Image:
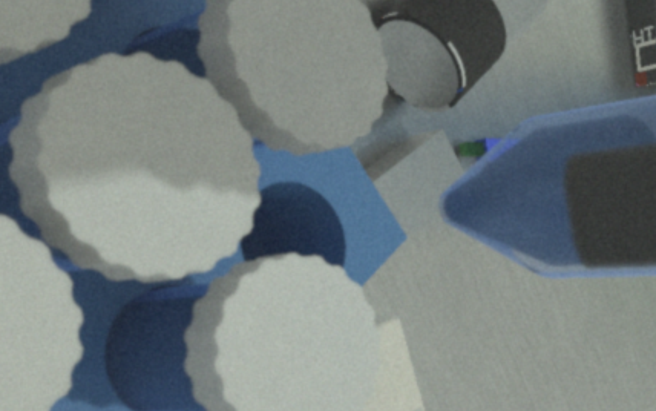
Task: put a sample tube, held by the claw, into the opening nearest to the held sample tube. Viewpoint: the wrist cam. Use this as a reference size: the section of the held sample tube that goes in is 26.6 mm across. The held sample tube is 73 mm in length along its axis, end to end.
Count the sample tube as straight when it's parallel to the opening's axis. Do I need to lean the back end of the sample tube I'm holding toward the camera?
No.

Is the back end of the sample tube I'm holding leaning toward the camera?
Yes.

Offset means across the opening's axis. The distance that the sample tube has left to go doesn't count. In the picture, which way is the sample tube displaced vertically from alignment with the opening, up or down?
Up

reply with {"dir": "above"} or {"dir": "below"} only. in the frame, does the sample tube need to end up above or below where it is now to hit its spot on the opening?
{"dir": "below"}

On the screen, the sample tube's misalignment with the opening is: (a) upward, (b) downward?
(a) upward

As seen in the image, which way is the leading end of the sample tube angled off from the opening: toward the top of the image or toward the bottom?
top

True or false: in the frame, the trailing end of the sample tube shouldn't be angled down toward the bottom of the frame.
True

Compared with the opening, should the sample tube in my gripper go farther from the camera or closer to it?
It should go farther from the camera.

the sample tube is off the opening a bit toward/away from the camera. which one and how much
toward, 7 mm
